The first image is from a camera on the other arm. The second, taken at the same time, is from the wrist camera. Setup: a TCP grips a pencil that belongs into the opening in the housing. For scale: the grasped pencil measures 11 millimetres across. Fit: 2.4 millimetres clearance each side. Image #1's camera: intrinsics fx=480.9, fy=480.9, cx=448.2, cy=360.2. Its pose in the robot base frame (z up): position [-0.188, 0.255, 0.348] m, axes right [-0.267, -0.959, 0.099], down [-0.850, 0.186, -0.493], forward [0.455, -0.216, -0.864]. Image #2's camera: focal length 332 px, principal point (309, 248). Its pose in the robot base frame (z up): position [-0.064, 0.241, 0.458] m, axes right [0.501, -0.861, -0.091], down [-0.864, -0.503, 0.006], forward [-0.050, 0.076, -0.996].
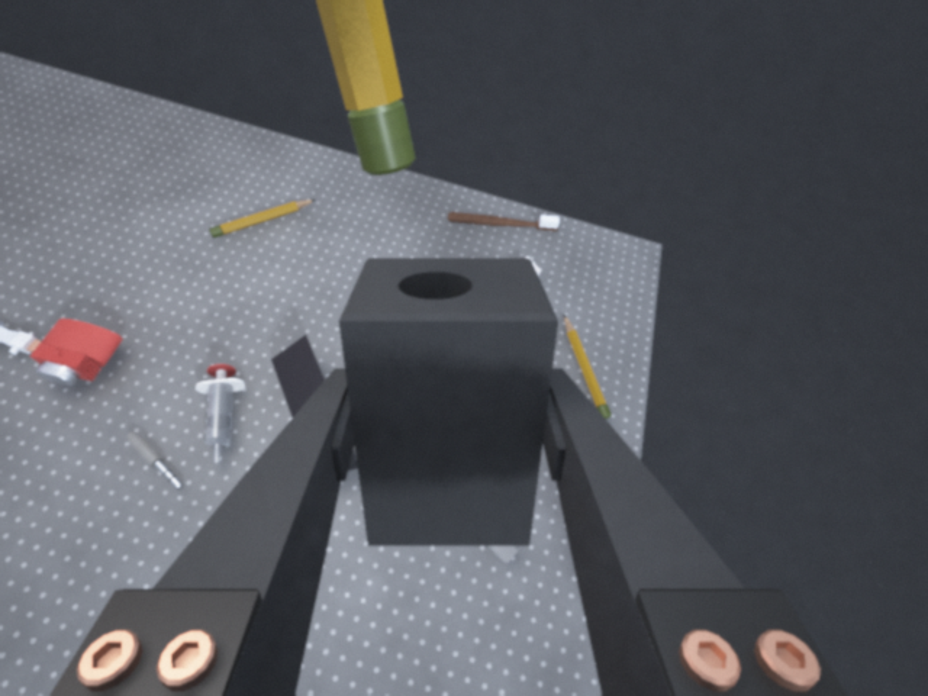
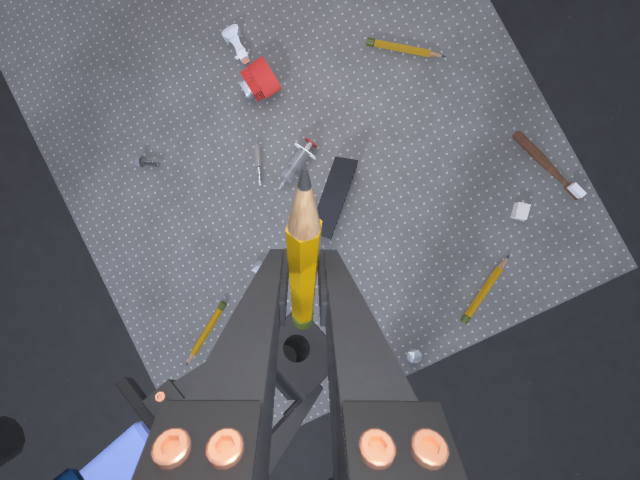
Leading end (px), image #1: (390, 168)
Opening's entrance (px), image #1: (435, 284)
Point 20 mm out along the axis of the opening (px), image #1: (433, 186)
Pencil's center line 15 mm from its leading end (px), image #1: (369, 84)
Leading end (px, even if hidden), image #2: (302, 319)
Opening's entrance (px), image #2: (296, 348)
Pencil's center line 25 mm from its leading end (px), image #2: (303, 304)
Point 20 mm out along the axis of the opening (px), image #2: (303, 343)
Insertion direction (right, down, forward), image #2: [-0.21, 0.40, 0.89]
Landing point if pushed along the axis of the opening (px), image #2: (295, 327)
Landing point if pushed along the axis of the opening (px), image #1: (396, 272)

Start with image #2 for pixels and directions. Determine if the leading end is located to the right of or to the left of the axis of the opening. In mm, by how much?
Left, 0.9 mm

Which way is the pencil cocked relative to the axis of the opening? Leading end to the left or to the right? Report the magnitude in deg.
Right, 11 degrees

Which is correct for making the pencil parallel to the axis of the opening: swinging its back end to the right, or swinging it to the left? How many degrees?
Right, 11 degrees

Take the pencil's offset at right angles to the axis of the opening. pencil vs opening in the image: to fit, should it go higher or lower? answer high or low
low

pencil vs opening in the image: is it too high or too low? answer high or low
high

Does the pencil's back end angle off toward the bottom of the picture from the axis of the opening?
No

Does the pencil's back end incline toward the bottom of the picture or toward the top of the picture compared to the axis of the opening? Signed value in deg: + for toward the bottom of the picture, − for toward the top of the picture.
-3
